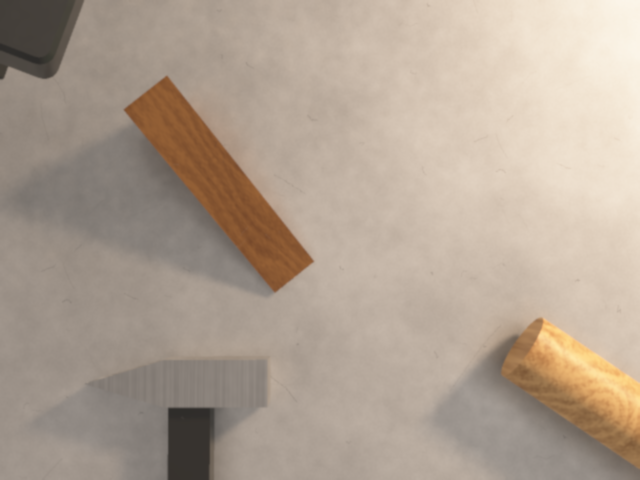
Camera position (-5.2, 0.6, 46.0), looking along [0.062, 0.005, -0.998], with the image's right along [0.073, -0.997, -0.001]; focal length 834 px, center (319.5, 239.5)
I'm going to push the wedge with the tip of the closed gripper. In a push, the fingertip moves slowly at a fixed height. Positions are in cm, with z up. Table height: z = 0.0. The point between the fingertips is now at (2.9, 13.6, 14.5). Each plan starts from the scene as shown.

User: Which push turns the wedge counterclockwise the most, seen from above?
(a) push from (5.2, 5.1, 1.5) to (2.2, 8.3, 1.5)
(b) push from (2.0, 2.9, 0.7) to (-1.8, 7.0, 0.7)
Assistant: (a)
